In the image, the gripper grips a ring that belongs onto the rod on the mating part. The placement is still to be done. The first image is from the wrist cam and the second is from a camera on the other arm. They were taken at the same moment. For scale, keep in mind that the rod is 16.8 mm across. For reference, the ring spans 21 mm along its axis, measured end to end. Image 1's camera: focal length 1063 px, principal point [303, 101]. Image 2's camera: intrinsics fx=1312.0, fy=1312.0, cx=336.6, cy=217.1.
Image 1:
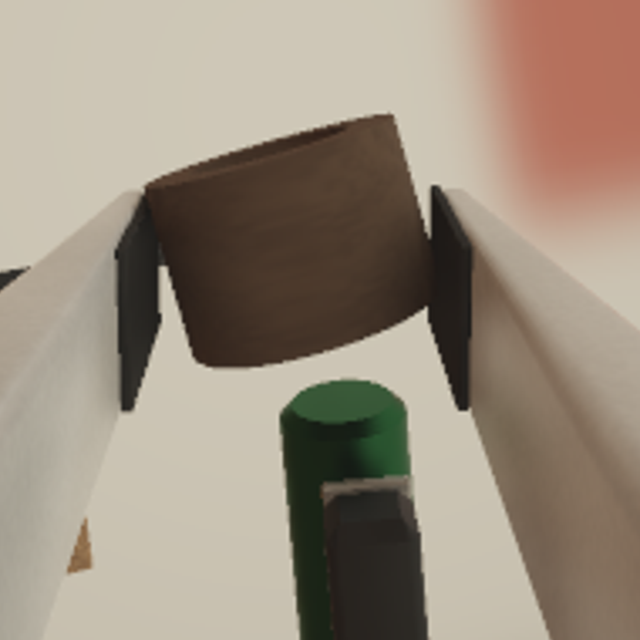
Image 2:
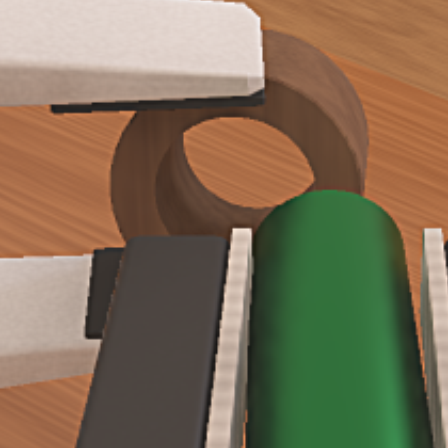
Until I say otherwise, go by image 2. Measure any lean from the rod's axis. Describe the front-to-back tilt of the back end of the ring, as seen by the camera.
Leaning away from the camera
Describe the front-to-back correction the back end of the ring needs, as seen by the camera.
Leaning toward the camera
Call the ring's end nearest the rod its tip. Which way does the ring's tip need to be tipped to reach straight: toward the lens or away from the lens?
Away from the lens, by 11°.
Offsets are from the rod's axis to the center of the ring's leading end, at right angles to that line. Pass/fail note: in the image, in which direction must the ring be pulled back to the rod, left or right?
Right
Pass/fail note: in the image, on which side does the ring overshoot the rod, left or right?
Left
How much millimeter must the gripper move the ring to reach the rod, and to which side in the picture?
10.5 mm to the right
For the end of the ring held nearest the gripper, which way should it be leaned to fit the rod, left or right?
left
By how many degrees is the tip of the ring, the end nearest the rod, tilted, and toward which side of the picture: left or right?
5° to the left
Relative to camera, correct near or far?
Near
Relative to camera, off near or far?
Far
